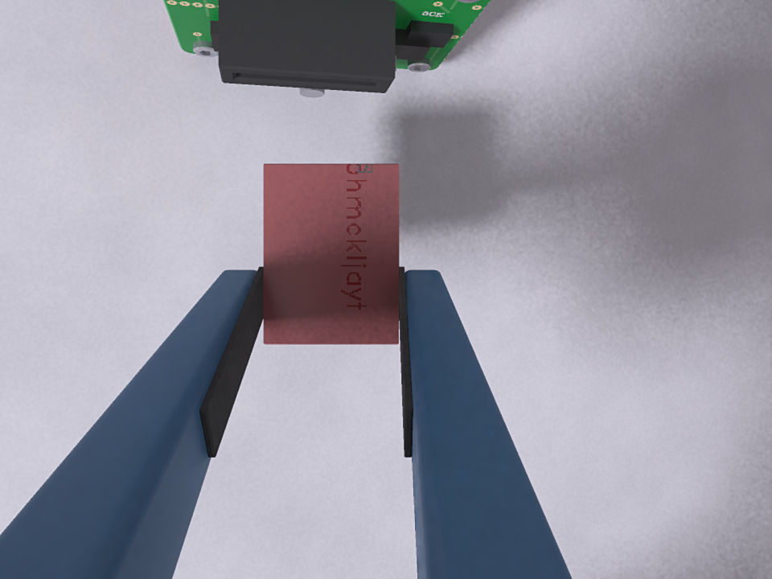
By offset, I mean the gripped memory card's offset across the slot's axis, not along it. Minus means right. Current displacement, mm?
-4 mm
